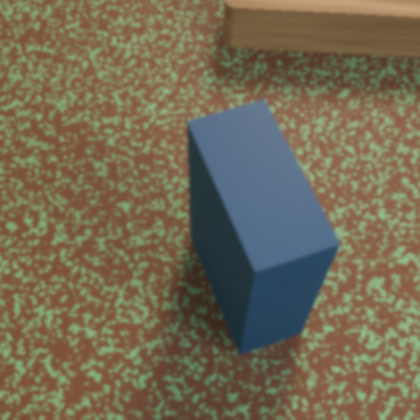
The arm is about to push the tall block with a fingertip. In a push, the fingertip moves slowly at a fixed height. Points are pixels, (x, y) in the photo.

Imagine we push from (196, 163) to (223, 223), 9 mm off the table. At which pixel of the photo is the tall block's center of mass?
(250, 239)

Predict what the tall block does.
It slides along with almost no turn.
